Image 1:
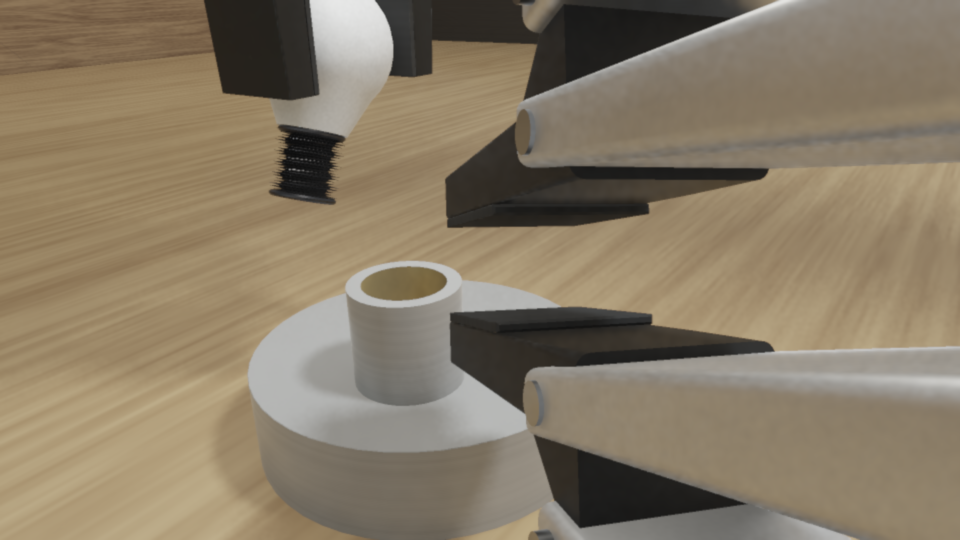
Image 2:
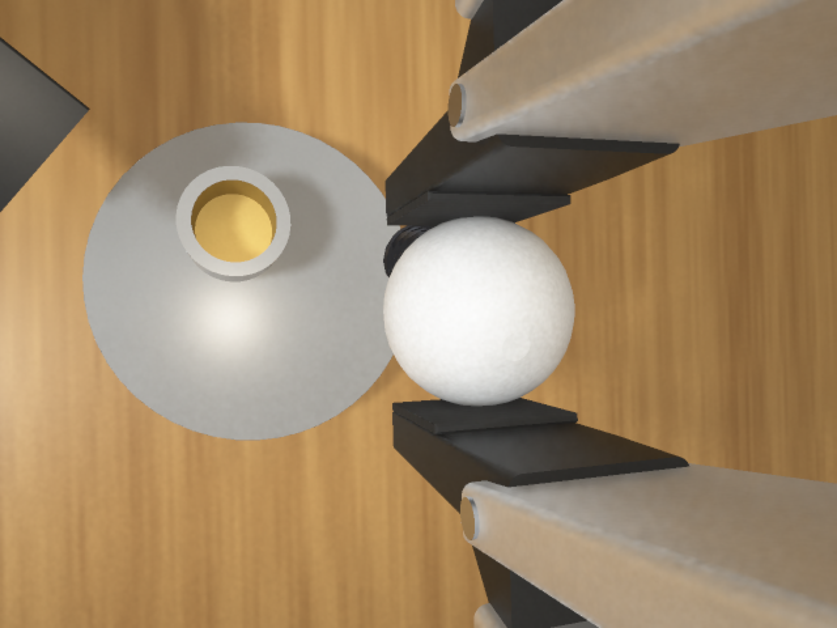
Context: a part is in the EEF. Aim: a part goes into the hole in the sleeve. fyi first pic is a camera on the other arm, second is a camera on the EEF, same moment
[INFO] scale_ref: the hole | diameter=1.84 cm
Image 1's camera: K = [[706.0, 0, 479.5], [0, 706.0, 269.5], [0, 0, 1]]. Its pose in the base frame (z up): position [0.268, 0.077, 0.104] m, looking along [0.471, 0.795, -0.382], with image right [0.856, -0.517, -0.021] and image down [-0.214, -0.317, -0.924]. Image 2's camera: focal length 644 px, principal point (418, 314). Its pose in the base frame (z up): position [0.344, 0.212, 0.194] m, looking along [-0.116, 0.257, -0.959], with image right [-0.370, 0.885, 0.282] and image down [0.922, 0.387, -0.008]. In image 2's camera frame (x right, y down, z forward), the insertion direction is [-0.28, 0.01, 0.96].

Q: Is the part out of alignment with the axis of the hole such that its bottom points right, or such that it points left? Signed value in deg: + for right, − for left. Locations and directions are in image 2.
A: -1
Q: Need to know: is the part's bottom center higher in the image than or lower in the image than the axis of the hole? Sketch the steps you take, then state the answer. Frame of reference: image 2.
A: Bottom at (418, 257), hole at (234, 221)
Gap along the axis ≈ 9.9 mm
Pushed straight in, it lands at (407, 261)
Its miss has a component of 34.4 px down in the image
Scale that way ≈ 4.32 px/mm
Offset = 34.4 / 4.32 = 8.0 mm
So: lower
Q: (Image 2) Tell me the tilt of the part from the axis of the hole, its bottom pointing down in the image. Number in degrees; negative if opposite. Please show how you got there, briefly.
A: Bottom at (418, 257)
50 mm back along its center line: (507, 339)
If it were straight, that would be at (512, 227)
The difference has a component of 110.8 px down in the image
At about 6.53 px/mm, that's 110.8 / 6.53 = 17.0 mm
Its rear end leans asin(17.0 / 50) = 20° that way, so its bottom points up in the image
So: -20
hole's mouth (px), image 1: (403, 282)
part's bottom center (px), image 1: (302, 199)
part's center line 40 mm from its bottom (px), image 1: (326, 35)
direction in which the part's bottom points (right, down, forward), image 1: [-0.17, 0.98, 0.10]
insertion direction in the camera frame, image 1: [0.02, 0.92, 0.38]
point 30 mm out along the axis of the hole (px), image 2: (236, 196)
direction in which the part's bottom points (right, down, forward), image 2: [-0.28, -0.33, 0.90]
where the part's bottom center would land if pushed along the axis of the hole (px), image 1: (306, 237)
